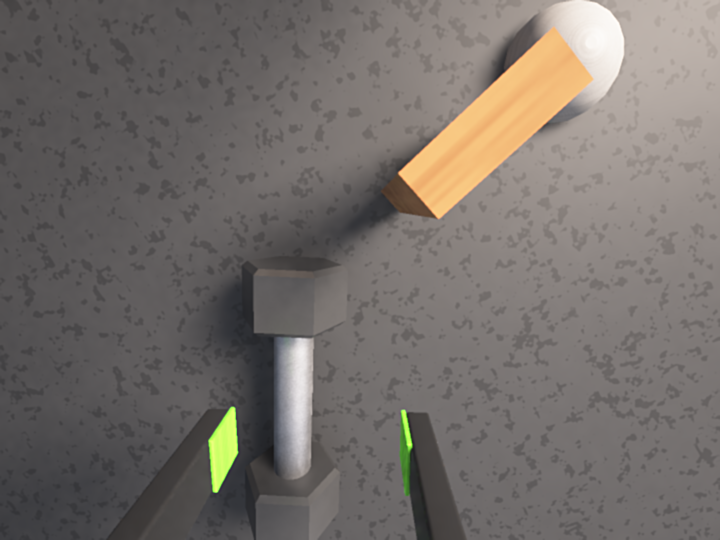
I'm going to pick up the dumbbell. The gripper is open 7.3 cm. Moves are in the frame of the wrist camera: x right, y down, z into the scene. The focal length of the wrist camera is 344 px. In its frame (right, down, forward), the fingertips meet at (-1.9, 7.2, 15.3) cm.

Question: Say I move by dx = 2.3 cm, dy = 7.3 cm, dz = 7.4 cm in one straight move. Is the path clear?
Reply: No.

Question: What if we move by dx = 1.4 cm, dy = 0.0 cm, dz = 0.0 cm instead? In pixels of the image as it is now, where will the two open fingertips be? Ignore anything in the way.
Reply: (267, 430) and (431, 433)

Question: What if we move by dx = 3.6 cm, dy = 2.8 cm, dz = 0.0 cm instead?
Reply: (318, 493) and (482, 496)
